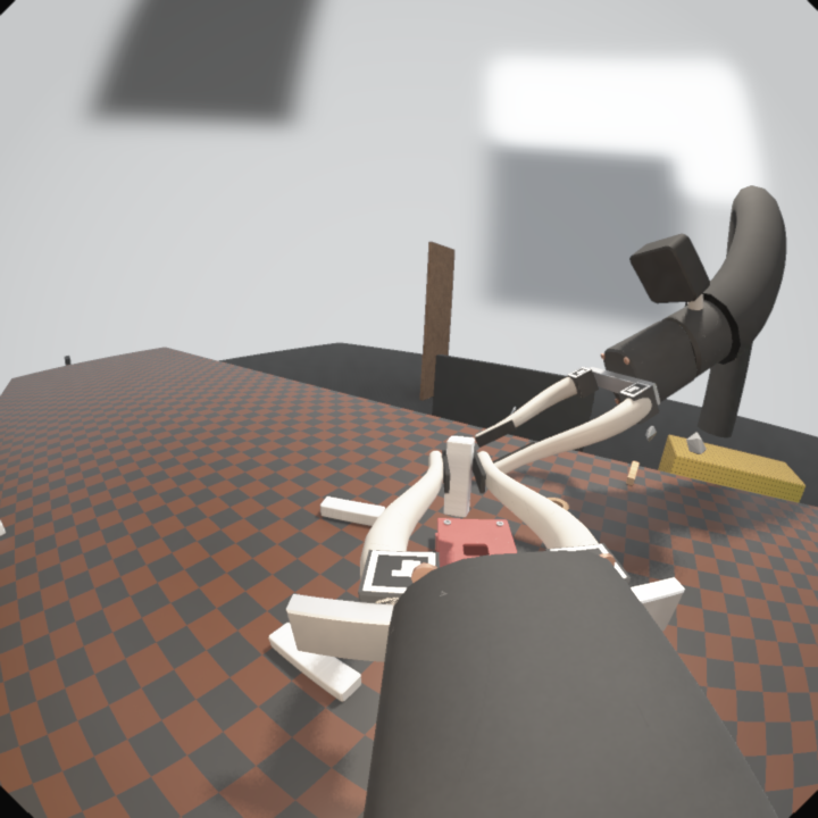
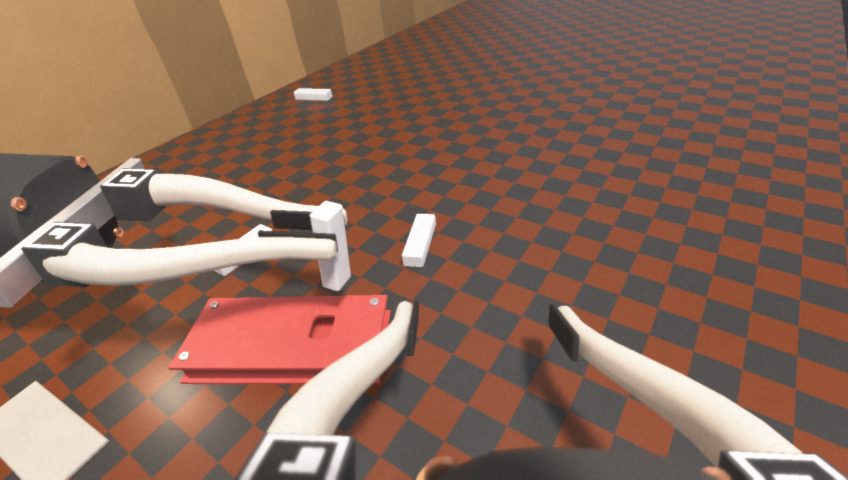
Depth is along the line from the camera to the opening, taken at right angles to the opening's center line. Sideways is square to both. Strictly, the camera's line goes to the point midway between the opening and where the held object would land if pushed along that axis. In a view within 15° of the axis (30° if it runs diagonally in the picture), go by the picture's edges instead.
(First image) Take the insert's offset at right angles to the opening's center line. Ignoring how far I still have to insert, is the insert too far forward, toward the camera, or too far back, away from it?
It's too far back.
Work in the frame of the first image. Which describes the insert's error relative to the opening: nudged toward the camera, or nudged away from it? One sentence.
It's nudged away from the camera.
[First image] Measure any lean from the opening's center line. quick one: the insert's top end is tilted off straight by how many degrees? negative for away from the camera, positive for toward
-5.6°
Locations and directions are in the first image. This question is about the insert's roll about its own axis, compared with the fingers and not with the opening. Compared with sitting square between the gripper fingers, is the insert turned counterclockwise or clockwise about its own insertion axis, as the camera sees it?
Clockwise
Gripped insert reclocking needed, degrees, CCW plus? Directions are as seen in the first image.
+18.2°
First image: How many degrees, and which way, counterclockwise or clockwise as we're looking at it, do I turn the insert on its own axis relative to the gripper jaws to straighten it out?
18.2 degrees counterclockwise
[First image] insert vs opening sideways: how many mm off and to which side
13.3 mm, left
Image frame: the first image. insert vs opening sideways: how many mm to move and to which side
13.3 mm, right
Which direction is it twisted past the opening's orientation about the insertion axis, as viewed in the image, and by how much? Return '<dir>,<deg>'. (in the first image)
clockwise,18.0
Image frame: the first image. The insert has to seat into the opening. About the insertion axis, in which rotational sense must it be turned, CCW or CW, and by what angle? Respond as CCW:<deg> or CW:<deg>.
CCW:18.0
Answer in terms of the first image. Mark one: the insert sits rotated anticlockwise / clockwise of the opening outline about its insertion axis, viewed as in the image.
clockwise
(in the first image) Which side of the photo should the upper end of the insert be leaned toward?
The right.
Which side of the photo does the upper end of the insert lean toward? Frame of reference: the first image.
The left.
